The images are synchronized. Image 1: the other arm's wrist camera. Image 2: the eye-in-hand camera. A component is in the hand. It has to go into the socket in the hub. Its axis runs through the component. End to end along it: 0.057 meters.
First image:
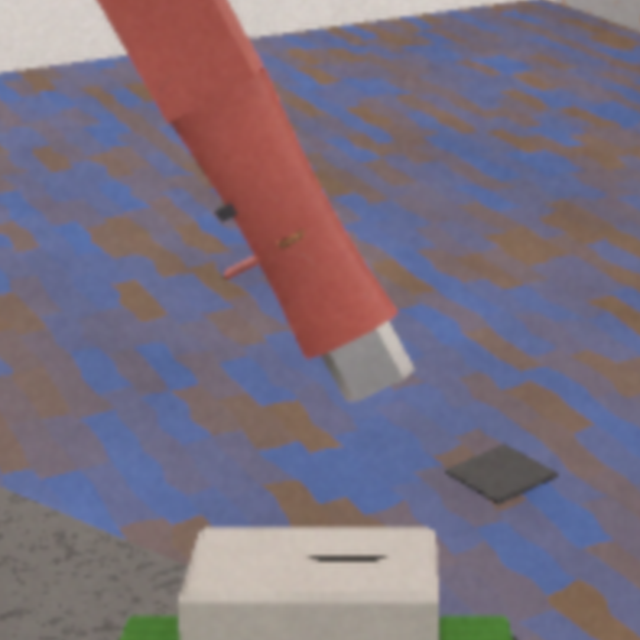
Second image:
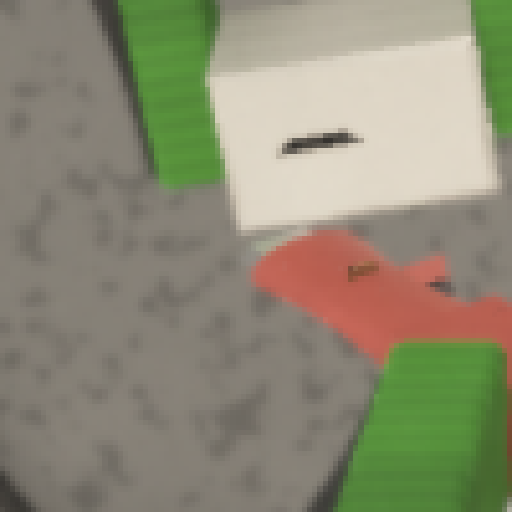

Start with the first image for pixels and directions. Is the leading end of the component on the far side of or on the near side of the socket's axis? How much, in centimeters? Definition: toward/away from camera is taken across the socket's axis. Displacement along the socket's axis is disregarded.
0.16 cm to the far side
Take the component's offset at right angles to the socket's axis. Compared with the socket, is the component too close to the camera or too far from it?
Too far
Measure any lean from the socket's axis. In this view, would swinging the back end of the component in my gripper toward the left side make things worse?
Yes
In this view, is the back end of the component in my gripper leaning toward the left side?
Yes
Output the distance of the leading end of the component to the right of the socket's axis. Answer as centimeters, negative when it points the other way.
0.27
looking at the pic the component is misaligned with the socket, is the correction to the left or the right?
to the left
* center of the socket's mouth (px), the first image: (347, 559)
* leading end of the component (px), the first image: (380, 388)
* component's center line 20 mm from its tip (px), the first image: (250, 154)
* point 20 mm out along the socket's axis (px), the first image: (343, 313)
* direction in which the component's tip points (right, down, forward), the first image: [0.46, 0.82, 0.35]
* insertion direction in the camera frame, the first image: [0.00, 0.93, 0.37]
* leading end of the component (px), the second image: (277, 241)
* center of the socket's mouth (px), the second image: (318, 142)
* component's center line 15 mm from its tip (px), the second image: (375, 303)
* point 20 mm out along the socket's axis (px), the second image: (308, 250)
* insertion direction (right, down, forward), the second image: [-0.14, -0.33, 0.93]
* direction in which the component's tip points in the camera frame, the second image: [-0.58, -0.20, 0.79]
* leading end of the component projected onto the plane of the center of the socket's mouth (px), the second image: (286, 168)
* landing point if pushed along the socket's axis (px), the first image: (381, 550)
